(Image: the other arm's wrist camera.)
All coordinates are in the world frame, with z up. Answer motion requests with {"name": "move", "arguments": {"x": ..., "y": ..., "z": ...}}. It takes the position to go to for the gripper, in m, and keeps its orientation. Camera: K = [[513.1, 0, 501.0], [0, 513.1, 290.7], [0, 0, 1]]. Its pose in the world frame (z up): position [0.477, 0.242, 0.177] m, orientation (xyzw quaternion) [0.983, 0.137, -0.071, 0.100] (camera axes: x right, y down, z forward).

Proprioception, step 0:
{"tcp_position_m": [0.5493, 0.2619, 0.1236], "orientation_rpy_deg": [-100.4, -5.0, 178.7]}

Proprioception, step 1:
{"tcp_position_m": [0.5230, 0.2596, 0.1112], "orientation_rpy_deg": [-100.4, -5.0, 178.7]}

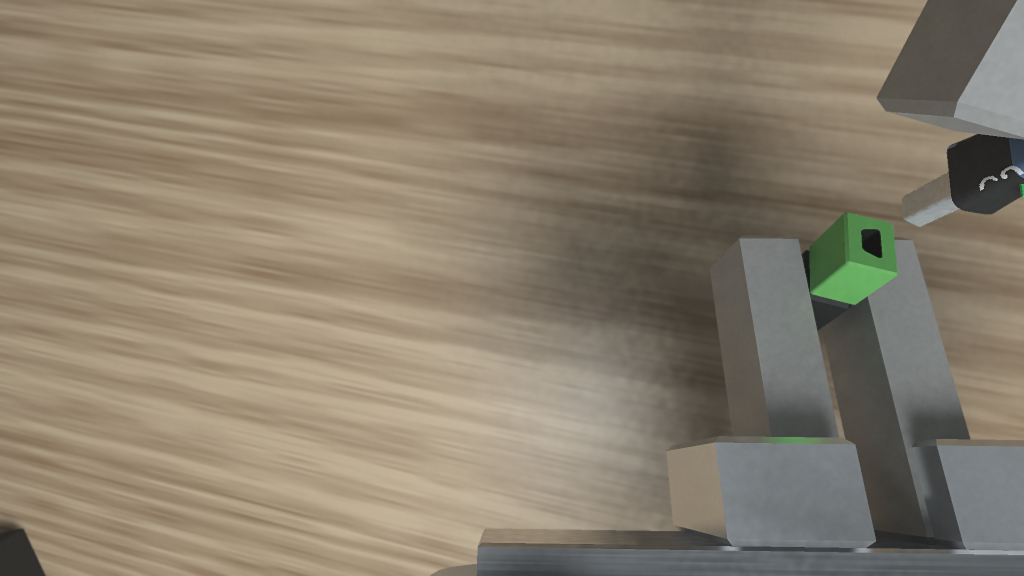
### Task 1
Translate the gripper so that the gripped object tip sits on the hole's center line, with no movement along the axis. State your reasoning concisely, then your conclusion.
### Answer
Now at [0.5230, 0.2596, 0.1112]
Move by [0.0009, 0.0010, -0.0008]
x: 0.5230 + 0.0009 = 0.5239
y: 0.2596 + 0.0010 = 0.2606
z: 0.1112 - 0.0008 = 0.1104
So: {"name": "move", "arguments": {"x": 0.5239, "y": 0.2606, "z": 0.1104}}
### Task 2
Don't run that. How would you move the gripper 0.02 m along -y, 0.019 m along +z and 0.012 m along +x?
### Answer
{"name": "move", "arguments": {"x": 0.5350, "y": 0.2396, "z": 0.1302}}
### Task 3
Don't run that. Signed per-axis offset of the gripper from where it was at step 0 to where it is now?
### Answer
[-0.0263, -0.0023, -0.0124]
